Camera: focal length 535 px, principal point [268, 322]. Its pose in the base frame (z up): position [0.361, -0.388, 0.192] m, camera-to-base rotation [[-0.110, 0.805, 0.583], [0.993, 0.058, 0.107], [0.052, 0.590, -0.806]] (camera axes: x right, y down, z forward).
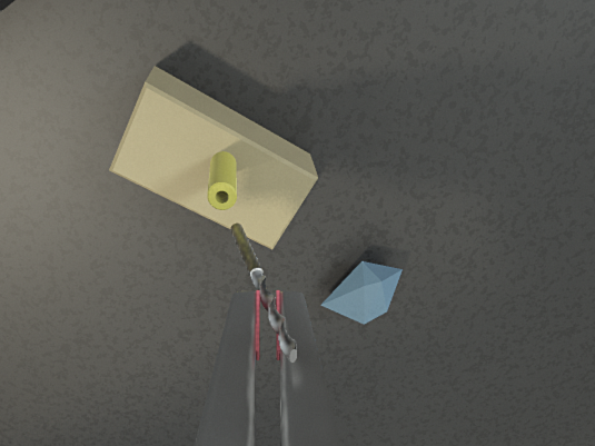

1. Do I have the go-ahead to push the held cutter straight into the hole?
No. Swing the held cutter's back end 11° left, pivoting on its leading end. Move the held cutter 3.7 mm left and 8.2 mm toward the camera. Then slide it straight in.
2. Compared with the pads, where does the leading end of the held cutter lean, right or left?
left
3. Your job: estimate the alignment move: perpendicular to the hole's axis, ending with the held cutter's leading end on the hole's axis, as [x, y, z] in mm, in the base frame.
[-8.0, -4.1, 0.0]
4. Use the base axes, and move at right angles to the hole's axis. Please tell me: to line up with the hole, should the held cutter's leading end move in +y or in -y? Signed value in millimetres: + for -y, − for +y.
4.1
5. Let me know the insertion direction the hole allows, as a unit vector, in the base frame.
[0.00, 0.00, -1.00]
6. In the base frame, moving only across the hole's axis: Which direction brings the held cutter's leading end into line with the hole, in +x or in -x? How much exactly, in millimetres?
-x, 8.0 mm
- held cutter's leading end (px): [236, 228]
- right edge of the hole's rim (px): [228, 197]
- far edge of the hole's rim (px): [221, 203]
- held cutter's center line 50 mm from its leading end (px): [289, 348]
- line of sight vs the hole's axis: 23°
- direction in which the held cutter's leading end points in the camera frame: [-0.24, -0.58, 0.78]
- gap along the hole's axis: 0.4 mm
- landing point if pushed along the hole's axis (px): [236, 227]
